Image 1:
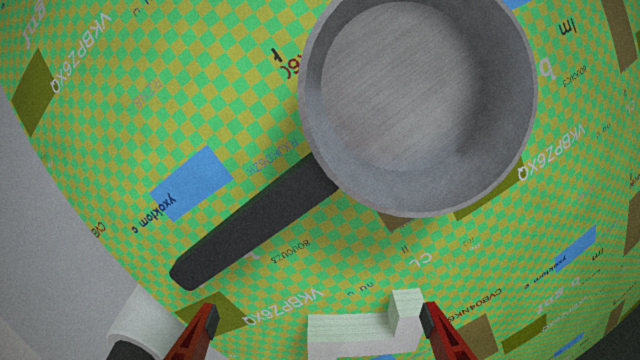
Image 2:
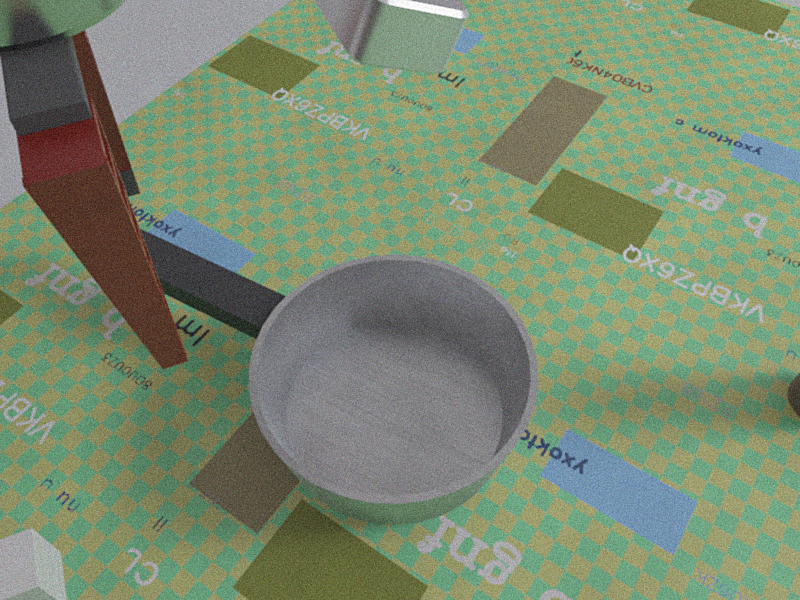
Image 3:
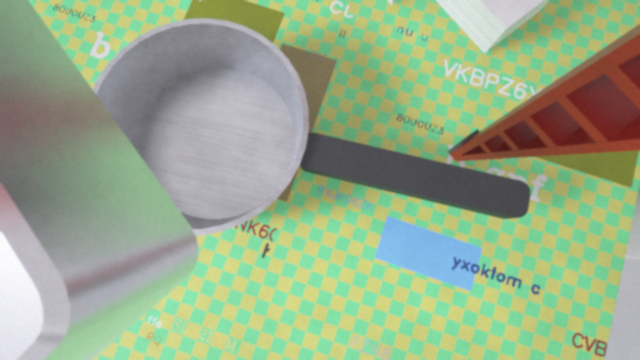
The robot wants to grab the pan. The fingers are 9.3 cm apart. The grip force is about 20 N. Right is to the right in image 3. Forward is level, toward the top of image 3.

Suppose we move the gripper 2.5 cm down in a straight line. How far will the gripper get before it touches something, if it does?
All the way
